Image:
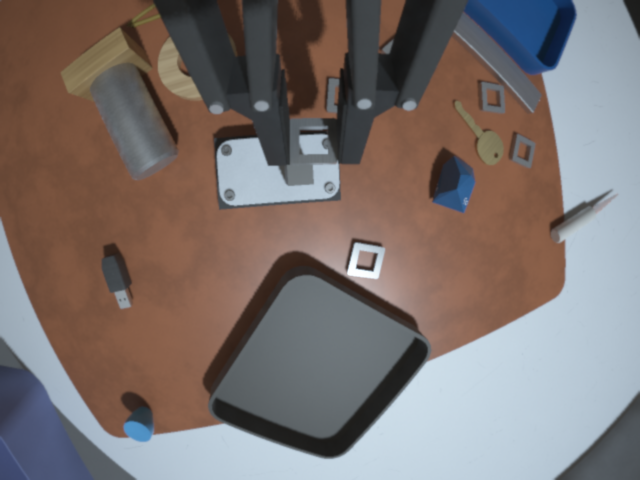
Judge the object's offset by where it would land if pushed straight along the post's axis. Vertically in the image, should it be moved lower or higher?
Lower
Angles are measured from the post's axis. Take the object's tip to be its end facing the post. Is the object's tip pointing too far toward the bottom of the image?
Yes
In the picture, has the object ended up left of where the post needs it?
No
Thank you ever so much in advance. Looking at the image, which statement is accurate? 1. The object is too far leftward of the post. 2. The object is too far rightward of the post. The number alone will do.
2
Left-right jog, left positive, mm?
5.6 mm
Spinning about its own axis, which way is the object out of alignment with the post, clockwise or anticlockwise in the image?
It's out clockwise.
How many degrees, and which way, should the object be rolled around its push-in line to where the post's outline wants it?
3° counterclockwise.
